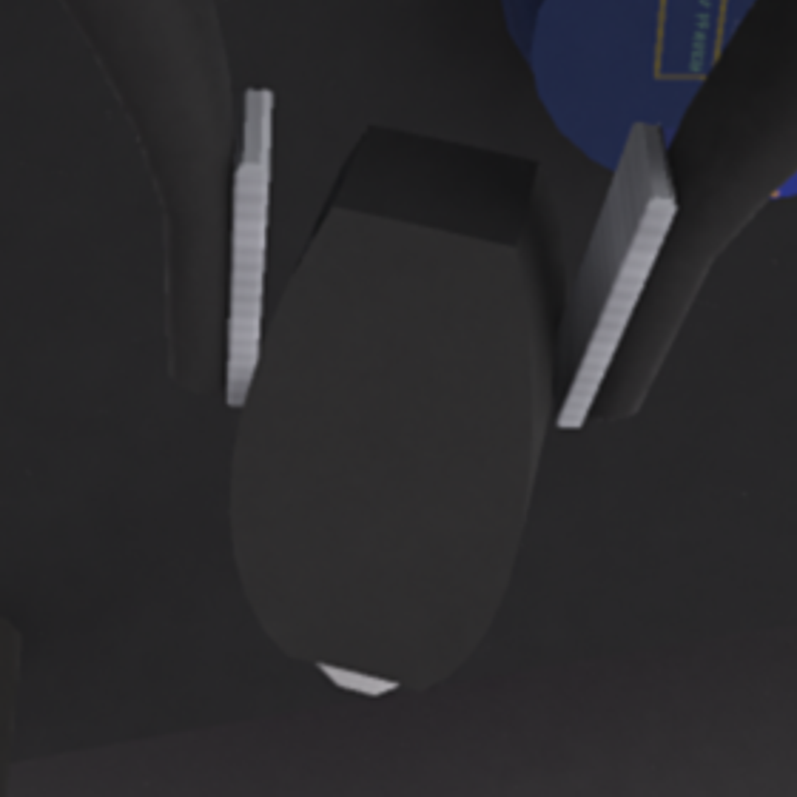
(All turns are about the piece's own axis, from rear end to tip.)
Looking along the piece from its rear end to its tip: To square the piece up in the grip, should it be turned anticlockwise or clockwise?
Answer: anticlockwise
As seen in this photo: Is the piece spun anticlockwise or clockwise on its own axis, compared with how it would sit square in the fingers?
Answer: clockwise
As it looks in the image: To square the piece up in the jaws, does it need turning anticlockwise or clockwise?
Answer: anticlockwise
